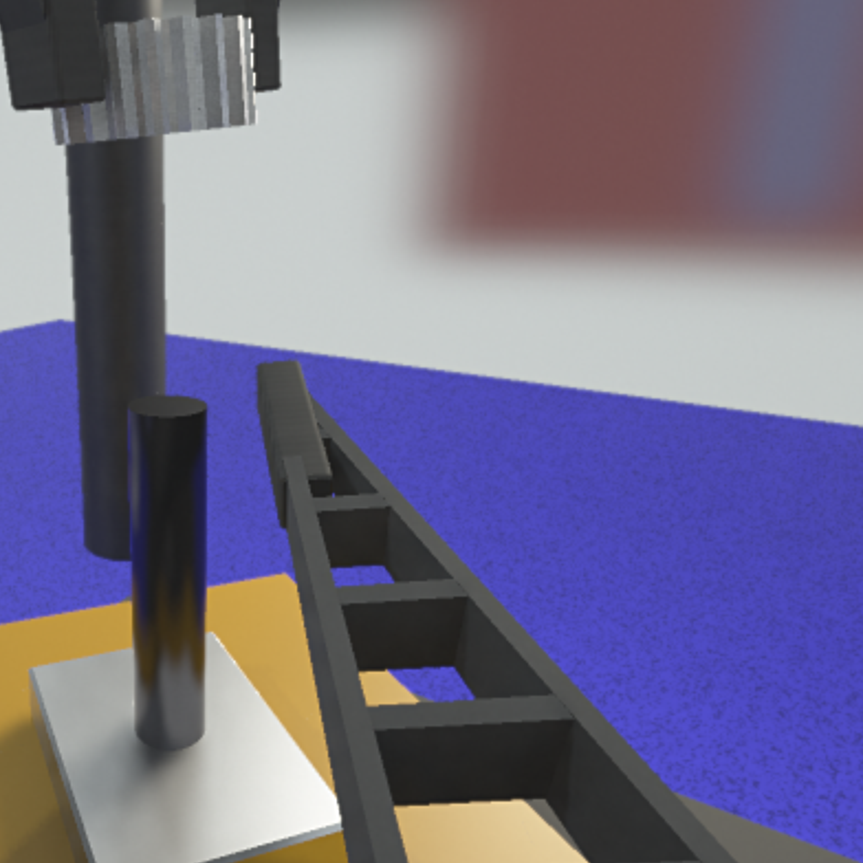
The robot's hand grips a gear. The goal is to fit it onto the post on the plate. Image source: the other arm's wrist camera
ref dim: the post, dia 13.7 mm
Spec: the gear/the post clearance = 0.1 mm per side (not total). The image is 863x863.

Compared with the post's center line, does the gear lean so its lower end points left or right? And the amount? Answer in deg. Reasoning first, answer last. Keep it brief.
Lower end at [155, 134]
10 mm back along its center line: [148, 63]
If it were straight, that would be at [154, 63]
The difference has a component of 6.1 px left
At about 6.82 px/mm, that's 6.1 / 6.82 = 0.9 mm
Its rear end leans asin(0.9 / 10) = 5° that way, so its lower end points right
So: right, 5°
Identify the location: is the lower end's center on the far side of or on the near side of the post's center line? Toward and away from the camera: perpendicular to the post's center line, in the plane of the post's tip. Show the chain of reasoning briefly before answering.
Lower end at [155, 134], post at [167, 405]
Gap along the axis ≈ 43.5 mm
Pushed straight on, it lands at [158, 412]
Its miss has a component of 7.1 px to the near side
Scale that way ≈ 1.65 px/mm
Offset = 7.1 / 1.65 = 4.3 mm
So: near side
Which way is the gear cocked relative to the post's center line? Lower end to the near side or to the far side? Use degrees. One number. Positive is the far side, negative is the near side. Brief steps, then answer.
If it were straight, the gear would be seen about 93° from end-on
It's seen about 90° from end-on
Its rear end leans 93 - 90 = 3° to the near side, so its lower end points to the far side
So: +3
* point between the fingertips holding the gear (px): [160, 99]
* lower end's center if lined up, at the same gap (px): [165, 136]
